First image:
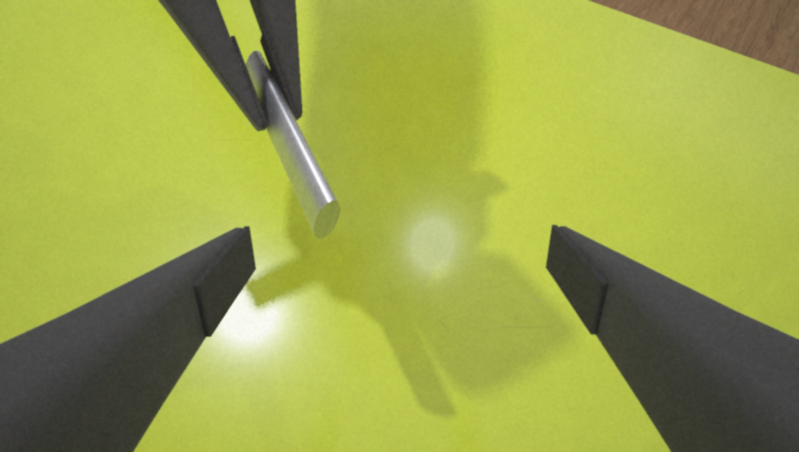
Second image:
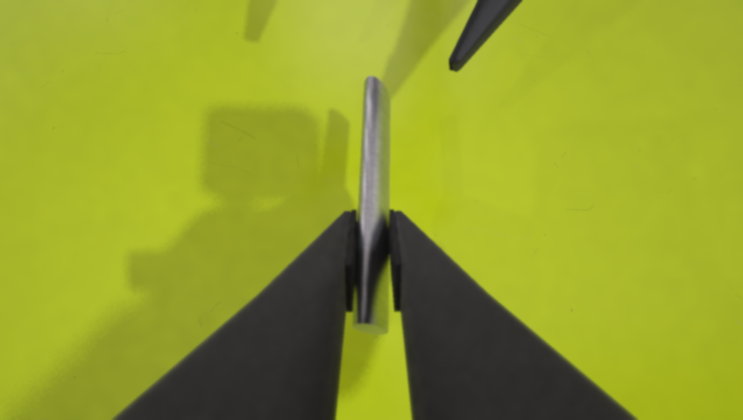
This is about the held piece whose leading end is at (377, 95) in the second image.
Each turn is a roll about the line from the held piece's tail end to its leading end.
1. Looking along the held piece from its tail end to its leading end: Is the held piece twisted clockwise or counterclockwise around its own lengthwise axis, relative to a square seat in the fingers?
Counterclockwise
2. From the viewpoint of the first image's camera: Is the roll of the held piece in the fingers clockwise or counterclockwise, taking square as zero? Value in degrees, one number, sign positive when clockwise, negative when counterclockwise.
15
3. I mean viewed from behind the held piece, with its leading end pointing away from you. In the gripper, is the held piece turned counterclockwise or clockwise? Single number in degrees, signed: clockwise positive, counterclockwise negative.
-15
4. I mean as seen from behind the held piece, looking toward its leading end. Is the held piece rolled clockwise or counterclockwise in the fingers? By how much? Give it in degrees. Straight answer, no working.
Counterclockwise, 15°
